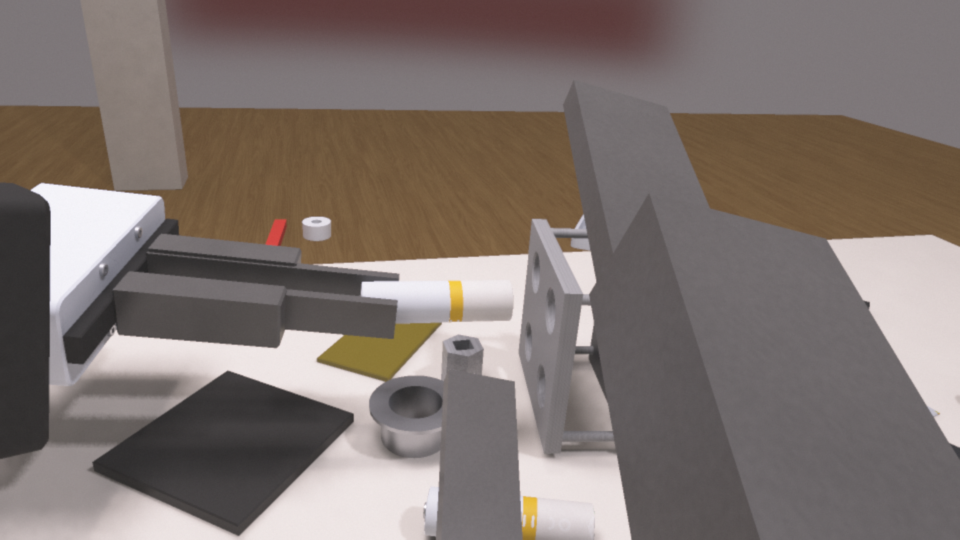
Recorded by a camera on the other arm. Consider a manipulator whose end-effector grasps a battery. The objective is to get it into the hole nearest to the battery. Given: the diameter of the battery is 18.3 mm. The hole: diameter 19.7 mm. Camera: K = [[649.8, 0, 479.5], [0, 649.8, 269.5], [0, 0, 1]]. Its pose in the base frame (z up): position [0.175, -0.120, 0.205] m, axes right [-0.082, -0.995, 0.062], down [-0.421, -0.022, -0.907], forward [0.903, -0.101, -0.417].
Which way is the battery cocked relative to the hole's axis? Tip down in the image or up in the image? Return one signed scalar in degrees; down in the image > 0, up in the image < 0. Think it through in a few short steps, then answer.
Tip at (509, 300)
30 mm back along its center line: (442, 301)
If it were straight, that would be at (442, 299)
The difference has a component of 2.4 px down in the image
At about 2.27 px/mm, that's 2.4 / 2.27 = 1.1 mm
Its rear end leans asin(1.1 / 30) = 2° that way, so its tip points up in the image
Final answer: -2

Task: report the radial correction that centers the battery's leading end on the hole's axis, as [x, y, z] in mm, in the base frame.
[0.1, 0.0, -5.1]

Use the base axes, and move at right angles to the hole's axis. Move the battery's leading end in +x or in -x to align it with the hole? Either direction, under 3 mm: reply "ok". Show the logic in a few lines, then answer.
Move down in the image ≈ 4.4 mm, along [-0.47, 0.00, -0.88]
Move away from the camera ≈ 2.5 mm, along [0.88, 0.00, -0.47]
x: 4.4 × -0.47 + 2.5 × 0.88 = 0.1 mm
Final answer: ok

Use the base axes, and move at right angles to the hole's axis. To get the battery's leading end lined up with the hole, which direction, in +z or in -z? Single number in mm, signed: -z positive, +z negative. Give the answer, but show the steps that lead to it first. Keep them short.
Move down in the image ≈ 4.4 mm, along [-0.47, 0.00, -0.88]
Move away from the camera ≈ 2.5 mm, along [0.88, 0.00, -0.47]
z: 4.4 × -0.88 + 2.5 × -0.47 = -5.0 mm
Final answer: 5.0

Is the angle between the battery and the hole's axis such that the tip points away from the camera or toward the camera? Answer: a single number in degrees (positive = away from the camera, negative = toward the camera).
3

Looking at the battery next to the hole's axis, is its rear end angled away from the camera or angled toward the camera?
Toward

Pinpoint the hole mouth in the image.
(550, 310)

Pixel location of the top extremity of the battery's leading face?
(509, 279)

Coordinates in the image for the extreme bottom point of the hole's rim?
(549, 332)

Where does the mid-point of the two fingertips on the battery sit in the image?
(396, 305)

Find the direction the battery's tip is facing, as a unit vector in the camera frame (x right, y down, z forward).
[0.99, -0.01, 0.16]

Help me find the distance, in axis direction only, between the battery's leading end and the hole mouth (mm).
19.0 mm

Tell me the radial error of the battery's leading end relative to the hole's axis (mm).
5.1 mm

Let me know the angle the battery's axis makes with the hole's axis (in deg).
4°
